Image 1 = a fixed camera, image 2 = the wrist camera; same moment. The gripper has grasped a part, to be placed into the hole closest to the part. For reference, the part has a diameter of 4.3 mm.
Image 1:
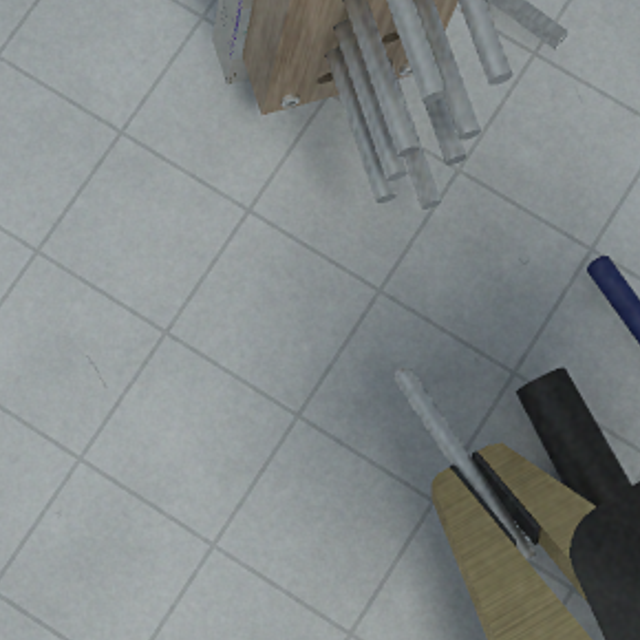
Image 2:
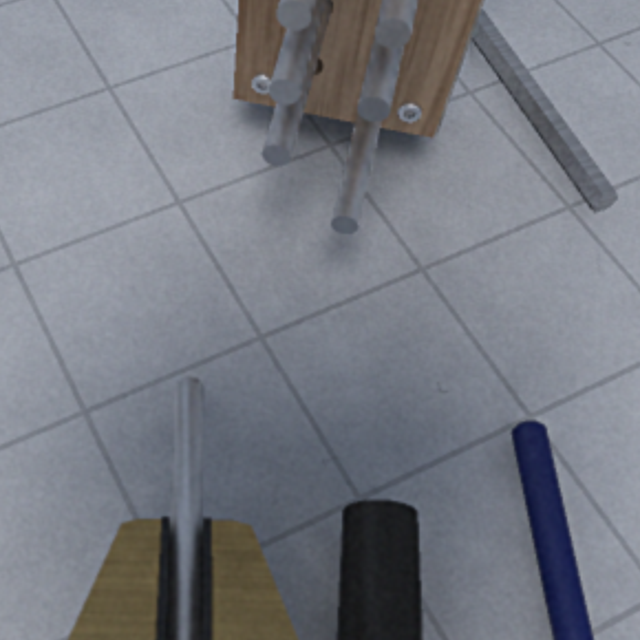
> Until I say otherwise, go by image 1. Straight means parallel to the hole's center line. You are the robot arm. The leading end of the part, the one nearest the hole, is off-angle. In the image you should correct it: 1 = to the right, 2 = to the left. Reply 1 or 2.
1
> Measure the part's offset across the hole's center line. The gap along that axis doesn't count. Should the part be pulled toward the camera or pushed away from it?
pulled
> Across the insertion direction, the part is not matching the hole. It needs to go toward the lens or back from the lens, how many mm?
Toward the lens, 1.4 mm.
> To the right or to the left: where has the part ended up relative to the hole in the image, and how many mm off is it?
To the left, 5.3 mm
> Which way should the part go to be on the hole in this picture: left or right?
right
